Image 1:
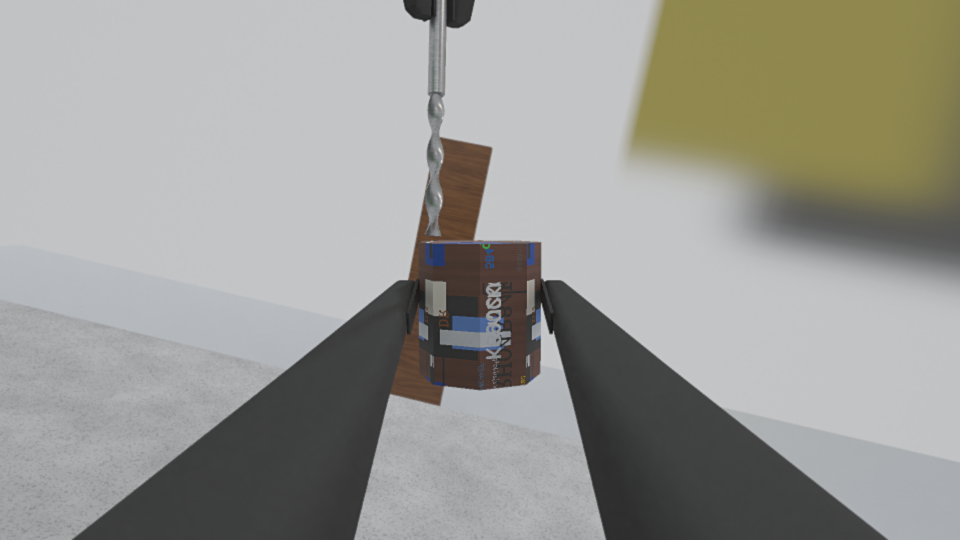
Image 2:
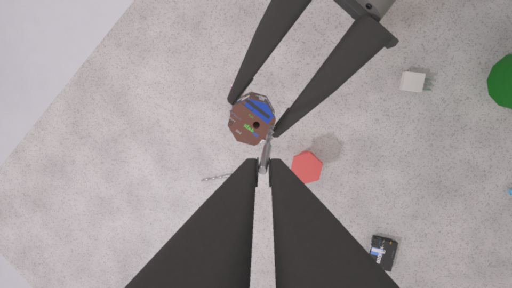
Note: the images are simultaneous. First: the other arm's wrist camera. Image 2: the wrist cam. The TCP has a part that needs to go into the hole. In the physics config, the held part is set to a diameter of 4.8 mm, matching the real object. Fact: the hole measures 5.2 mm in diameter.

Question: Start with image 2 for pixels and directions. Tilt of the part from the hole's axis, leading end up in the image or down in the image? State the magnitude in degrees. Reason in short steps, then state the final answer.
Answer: Leading end at [271, 126]
50 mm back along its center line: [265, 154]
If it were straight, that would be at [274, 147]
The difference has a component of 7.2 px down in the image
At about 1.67 px/mm, that's 7.2 / 1.67 = 4.3 mm
Its back end leans asin(4.3 / 50) = 5° that way, so its leading end points up in the image
=> Up, 5°
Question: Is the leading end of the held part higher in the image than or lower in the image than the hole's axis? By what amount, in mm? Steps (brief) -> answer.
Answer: Leading end at [271, 126], hole at [256, 125]
Gap along the axis ≈ 1.8 mm
Pushed straight in, it lands at [271, 125]
Its miss has a component of 0.4 px down in the image
Scale that way ≈ 1.34 px/mm
Offset = 0.4 / 1.34 = 0.3 mm
=> Lower, 0.3 mm
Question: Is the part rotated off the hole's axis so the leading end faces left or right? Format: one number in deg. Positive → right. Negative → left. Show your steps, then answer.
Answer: Leading end at [271, 126]
50 mm back along its center line: [265, 154]
If it were straight, that would be at [274, 147]
The difference has a component of 8.0 px left
At about 1.76 px/mm, that's 8.0 / 1.76 = 4.5 mm
Its back end leans asin(4.5 / 50) = 5° that way, so its leading end points right
=> 5
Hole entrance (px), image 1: [467, 242]
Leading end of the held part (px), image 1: [433, 236]
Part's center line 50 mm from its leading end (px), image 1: [437, 56]
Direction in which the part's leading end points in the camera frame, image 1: [-0.02, 1.00, -0.05]
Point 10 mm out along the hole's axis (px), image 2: [255, 128]
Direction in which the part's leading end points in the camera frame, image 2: [0.12, -0.38, 0.92]
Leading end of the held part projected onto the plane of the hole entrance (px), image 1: [433, 242]
